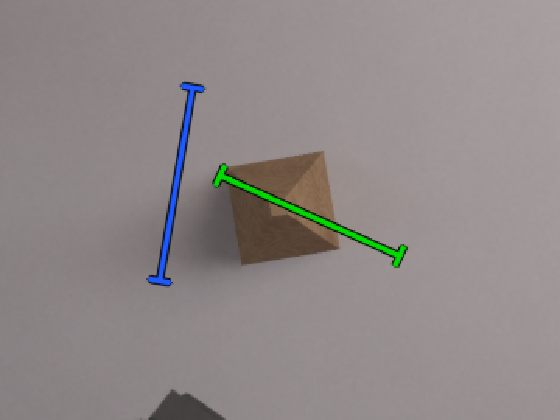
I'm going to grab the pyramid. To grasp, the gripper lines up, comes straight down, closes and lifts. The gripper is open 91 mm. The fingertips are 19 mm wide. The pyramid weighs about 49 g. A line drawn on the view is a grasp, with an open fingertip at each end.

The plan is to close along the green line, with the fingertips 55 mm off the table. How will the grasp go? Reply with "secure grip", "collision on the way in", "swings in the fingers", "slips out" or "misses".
secure grip
